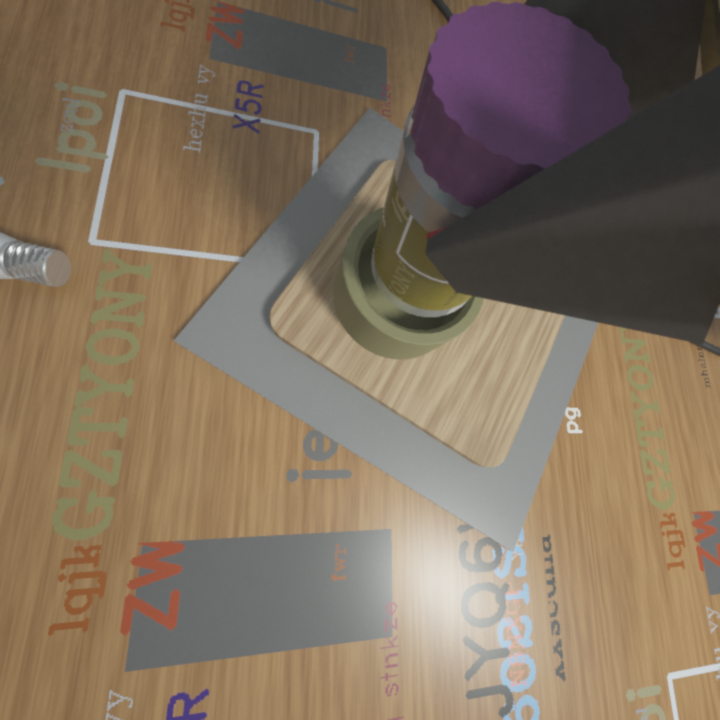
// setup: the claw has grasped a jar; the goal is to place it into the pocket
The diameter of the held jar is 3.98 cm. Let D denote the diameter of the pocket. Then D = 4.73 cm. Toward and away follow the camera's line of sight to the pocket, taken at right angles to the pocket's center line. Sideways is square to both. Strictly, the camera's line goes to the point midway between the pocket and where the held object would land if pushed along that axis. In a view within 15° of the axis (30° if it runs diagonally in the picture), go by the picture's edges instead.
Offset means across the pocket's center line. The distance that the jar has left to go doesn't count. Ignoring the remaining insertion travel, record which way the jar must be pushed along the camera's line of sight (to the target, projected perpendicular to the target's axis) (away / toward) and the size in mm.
Away, 2.1 mm
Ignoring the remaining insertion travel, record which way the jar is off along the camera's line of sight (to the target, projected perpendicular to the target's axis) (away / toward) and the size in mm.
Toward, 2.1 mm
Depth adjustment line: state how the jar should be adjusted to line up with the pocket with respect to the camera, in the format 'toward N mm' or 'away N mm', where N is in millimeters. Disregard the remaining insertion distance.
away 2.1 mm
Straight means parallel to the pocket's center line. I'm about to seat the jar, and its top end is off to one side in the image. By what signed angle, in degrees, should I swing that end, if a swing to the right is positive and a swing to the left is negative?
6°
